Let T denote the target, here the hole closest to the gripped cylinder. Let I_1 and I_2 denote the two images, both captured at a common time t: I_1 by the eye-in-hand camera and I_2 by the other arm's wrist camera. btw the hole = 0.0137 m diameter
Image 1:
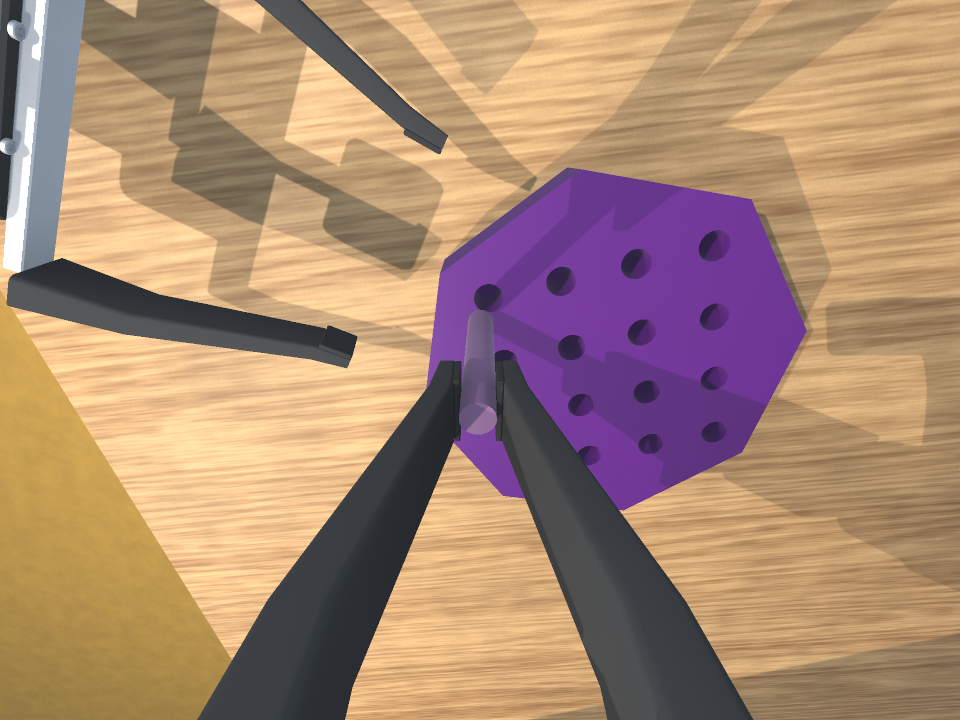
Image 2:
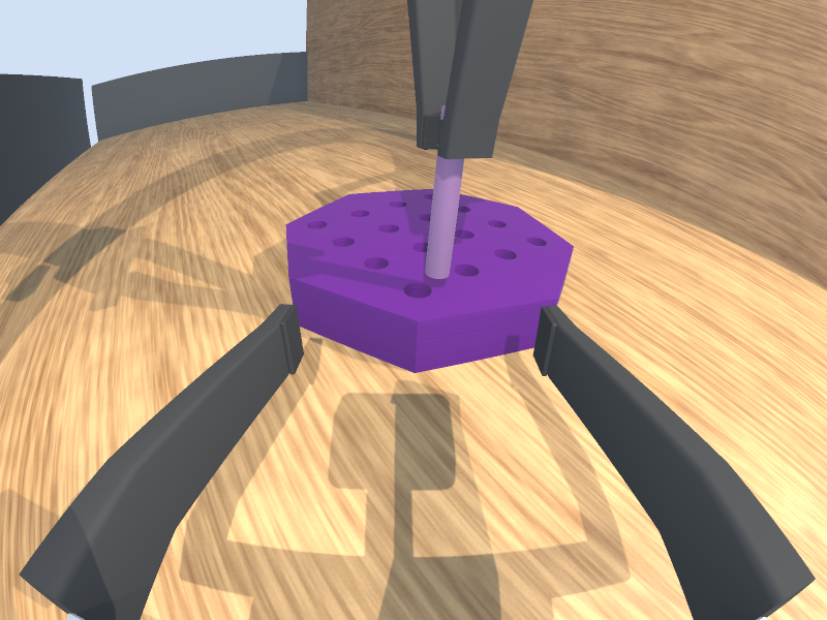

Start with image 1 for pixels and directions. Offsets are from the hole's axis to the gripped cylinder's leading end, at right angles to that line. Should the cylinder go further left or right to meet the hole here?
right

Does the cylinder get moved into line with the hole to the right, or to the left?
right

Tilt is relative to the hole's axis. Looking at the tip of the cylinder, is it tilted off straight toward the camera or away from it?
Toward

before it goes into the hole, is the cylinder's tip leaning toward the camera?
yes

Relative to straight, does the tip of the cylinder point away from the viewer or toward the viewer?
toward

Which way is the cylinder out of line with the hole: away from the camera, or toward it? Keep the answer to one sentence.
It is out of line away from the camera.

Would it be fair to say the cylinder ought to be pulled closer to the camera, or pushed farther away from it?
pulled
